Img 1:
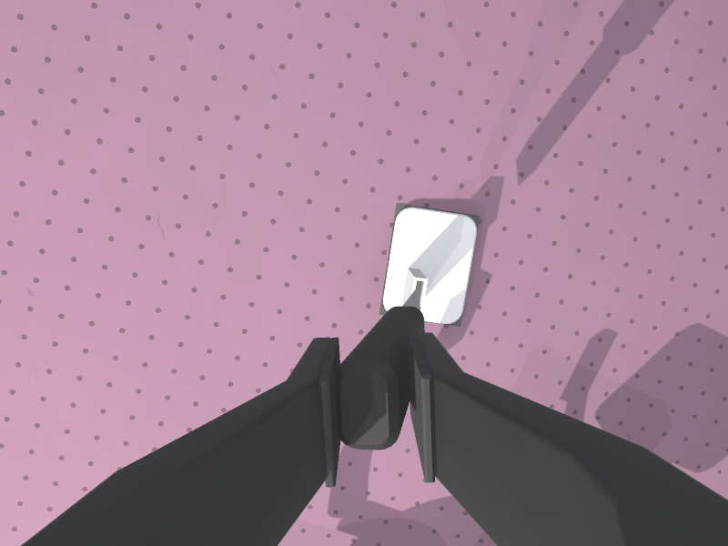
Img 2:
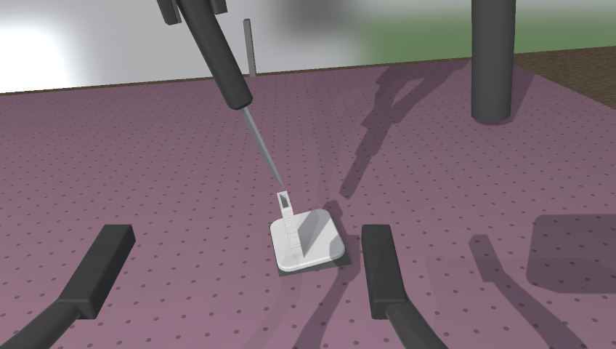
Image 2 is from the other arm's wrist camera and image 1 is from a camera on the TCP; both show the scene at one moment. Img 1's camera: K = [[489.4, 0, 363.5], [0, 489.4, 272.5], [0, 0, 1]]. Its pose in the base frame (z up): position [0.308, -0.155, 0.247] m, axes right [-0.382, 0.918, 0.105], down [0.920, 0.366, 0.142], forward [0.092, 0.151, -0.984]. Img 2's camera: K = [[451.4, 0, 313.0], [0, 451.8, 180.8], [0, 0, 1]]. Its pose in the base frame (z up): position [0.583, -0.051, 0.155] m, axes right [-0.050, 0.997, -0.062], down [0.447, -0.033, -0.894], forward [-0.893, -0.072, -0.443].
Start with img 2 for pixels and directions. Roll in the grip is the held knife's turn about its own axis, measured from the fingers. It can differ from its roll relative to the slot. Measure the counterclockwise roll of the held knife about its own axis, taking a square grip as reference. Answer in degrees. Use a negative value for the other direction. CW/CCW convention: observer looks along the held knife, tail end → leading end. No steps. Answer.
0
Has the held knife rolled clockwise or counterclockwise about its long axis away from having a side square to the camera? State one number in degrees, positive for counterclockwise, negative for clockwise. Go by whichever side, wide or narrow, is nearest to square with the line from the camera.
7
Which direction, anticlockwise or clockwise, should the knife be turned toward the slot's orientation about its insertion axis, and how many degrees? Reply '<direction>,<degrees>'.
clockwise,11
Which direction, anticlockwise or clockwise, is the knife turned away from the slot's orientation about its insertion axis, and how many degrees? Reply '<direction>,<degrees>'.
anticlockwise,11
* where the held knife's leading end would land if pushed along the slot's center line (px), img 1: (416, 302)
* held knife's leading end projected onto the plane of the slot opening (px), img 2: (283, 200)
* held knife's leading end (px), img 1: (419, 307)
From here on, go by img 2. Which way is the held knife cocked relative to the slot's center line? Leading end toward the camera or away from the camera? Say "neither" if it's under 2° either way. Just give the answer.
neither
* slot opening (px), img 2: (284, 199)
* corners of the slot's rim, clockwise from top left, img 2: (279, 193), (284, 192), (289, 206), (283, 208)
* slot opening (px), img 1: (417, 301)
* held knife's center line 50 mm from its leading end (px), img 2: (245, 113)
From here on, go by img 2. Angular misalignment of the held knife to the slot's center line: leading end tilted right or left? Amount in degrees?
right, 11°
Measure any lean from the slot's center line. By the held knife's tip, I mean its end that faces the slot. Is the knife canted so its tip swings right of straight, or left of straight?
Right
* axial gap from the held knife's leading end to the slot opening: 12.0 mm
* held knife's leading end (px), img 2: (279, 183)
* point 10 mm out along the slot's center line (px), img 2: (280, 186)
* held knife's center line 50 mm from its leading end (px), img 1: (407, 329)
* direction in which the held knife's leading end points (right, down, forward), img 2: [0.36, 0.81, 0.46]
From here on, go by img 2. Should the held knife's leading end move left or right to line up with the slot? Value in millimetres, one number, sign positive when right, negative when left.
0.2
